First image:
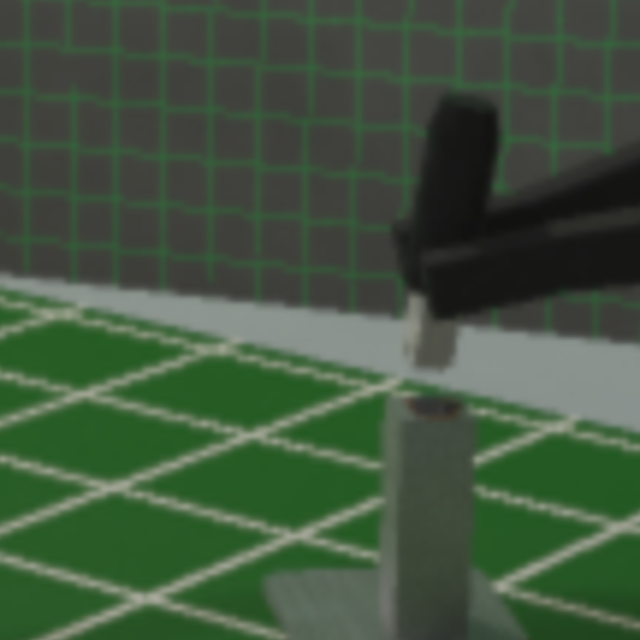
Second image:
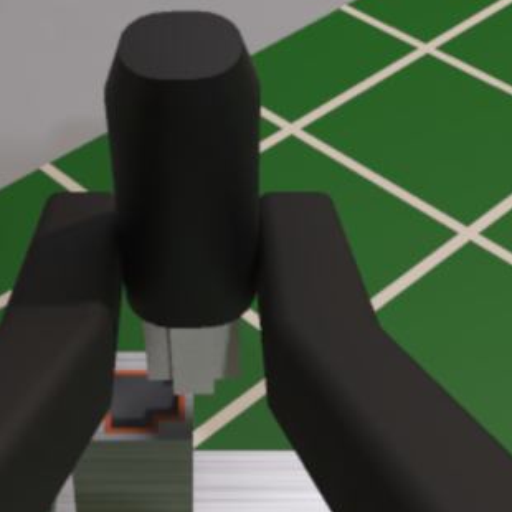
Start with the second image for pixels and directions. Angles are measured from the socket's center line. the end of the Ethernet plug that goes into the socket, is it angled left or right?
right
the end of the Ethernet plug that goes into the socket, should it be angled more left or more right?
left
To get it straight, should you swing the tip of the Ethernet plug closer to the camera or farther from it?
closer
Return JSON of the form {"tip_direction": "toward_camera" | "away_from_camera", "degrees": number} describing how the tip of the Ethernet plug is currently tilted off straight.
{"tip_direction": "away_from_camera", "degrees": 7.9}
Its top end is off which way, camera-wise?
Toward the camera.
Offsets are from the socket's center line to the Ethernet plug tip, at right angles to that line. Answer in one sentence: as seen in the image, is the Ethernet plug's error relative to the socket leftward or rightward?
Its error is rightward.
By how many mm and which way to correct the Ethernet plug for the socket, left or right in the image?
8 mm left
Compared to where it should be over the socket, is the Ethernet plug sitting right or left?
right
